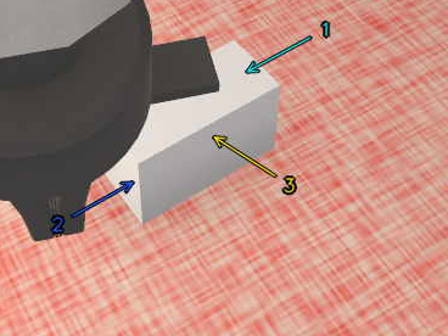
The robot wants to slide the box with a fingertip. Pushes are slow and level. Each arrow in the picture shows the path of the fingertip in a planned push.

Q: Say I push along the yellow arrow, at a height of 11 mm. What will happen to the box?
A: It slides, and turns counterclockwise by about 25° (seen from above).
